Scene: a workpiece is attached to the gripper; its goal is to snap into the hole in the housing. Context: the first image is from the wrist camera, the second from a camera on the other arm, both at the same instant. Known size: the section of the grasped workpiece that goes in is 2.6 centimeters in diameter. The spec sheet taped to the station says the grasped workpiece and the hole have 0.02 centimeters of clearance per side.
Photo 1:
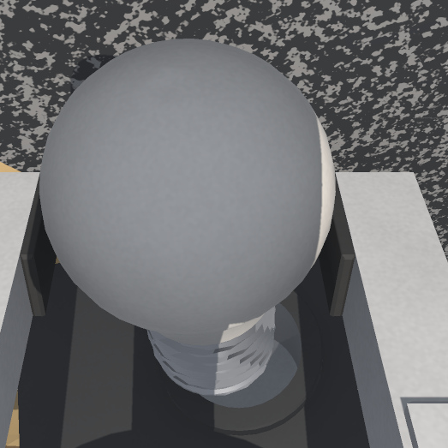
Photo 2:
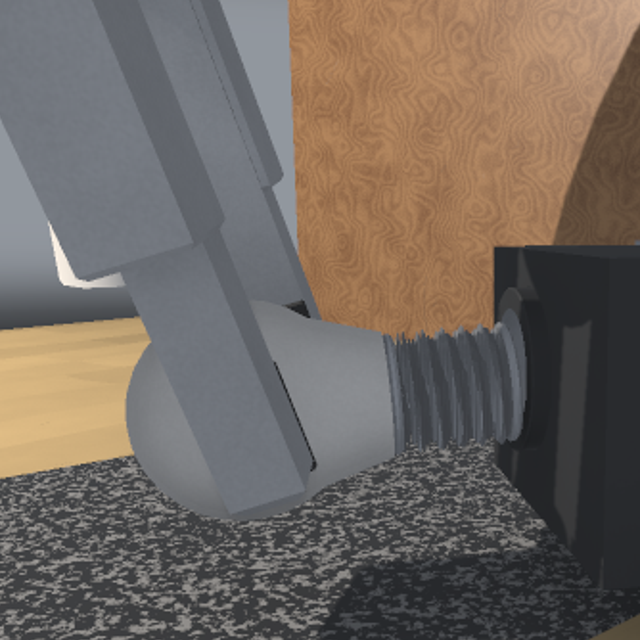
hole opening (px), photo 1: (238, 345)
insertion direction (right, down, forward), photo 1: [0.13, 0.50, 0.86]
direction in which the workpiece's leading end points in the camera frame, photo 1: [0.10, 0.56, 0.82]
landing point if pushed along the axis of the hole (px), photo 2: (516, 381)
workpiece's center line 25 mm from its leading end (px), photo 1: (204, 282)
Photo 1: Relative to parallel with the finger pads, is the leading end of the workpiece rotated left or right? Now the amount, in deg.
6° right
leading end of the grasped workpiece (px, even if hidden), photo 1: (214, 340)
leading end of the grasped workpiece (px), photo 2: (510, 381)
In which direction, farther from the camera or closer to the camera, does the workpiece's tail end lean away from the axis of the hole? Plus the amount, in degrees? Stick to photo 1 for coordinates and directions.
4° farther
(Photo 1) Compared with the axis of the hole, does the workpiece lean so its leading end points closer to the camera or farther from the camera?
closer
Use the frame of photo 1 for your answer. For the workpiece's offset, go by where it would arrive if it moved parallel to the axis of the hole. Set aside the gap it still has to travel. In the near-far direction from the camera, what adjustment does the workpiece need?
Move it nearer the camera.
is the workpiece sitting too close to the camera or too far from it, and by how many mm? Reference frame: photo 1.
too far from the camera, 2 mm
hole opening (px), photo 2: (510, 369)
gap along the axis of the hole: 1 mm
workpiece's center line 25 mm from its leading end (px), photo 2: (391, 394)
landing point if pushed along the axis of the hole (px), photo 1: (214, 342)
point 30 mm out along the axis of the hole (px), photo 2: (370, 374)
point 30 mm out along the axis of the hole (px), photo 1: (227, 286)
